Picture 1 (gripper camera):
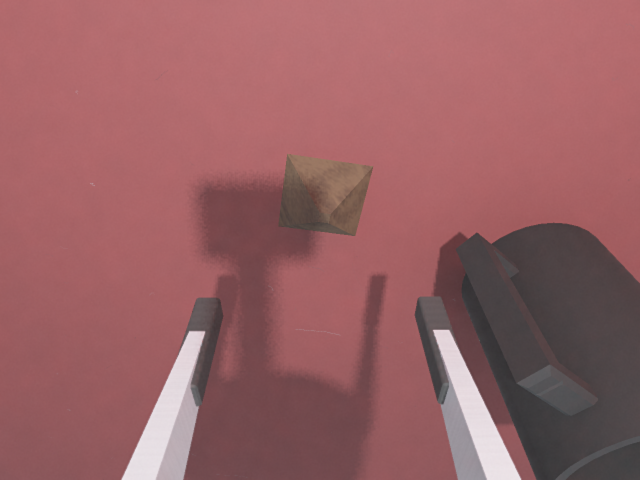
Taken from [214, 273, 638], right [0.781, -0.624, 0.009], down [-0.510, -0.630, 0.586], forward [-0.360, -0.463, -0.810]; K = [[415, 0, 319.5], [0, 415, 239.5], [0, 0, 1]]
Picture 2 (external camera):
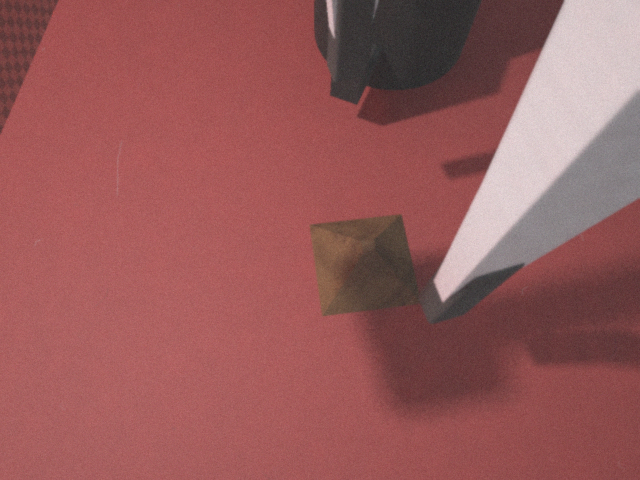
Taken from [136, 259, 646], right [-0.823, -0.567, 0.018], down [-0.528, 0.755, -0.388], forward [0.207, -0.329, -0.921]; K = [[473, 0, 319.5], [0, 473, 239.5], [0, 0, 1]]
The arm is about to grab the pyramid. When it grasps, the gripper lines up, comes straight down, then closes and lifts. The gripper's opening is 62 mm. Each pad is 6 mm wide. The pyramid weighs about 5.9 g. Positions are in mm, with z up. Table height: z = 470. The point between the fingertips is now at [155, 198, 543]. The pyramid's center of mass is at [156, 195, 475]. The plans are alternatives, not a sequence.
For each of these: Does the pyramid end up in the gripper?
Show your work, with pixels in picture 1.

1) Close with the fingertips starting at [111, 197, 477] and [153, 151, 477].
Open fingertips: [249, 251] and [373, 265]
Their height above the table: 7 mm
Way in: clear.
Between the pads: nothing. They close 15 mm to the side of it.
Answer: No.

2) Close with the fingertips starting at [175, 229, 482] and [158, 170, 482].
Open fingertips: [306, 126] and [360, 244]
Their height above the table: 12 mm
Way in: clear.
The fingers overlap it by 4 mm from their tips.
They meet a corner or a slope.
That's too steep for friction to hold.
Answer: No.
